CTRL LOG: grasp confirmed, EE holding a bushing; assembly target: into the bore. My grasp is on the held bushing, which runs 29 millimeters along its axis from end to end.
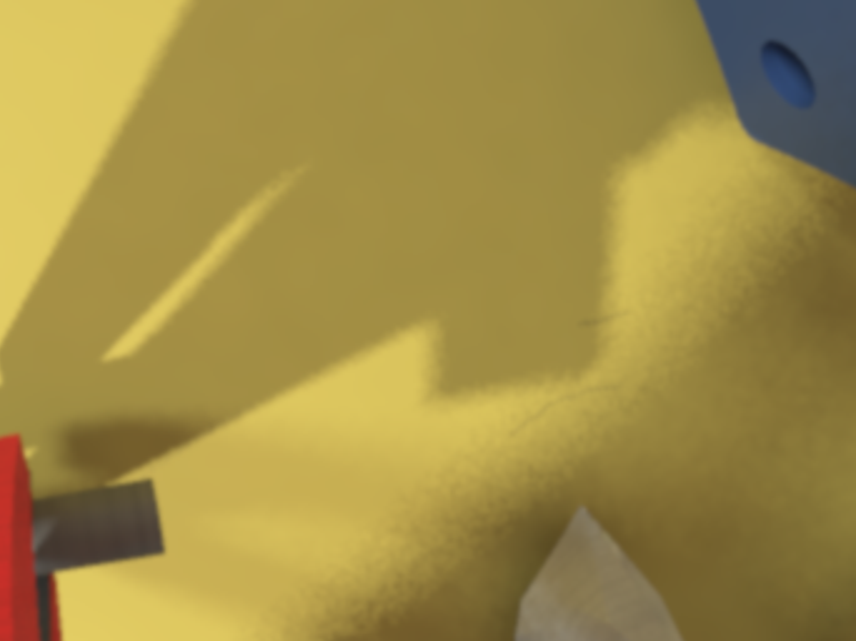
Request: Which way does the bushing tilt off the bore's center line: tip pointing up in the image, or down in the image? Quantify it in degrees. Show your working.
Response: Tip at (158, 516)
10 mm back along its center line: (65, 532)
If it were straight, that would be at (84, 566)
The difference has a component of 38.5 px up in the image
At about 9.31 px/mm, that's 38.5 / 9.31 = 4.1 mm
Its tail end leans asin(4.1 / 10) = 24° that way, so its tip points down in the image
Final answer: down, 24 degrees
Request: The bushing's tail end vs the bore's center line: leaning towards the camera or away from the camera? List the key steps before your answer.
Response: If it were straight, the bushing would be seen about 102° from end-on
It's seen about 89° from end-on
Its tail end leans 102 - 89 = 13° towards the camera, so its tip points away from the camera
Final answer: towards
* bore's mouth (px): (787, 75)
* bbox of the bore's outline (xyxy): [760, 40, 815, 109]
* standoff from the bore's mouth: 88.9 mm
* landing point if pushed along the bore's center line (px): (785, 75)
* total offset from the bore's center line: 0.4 mm
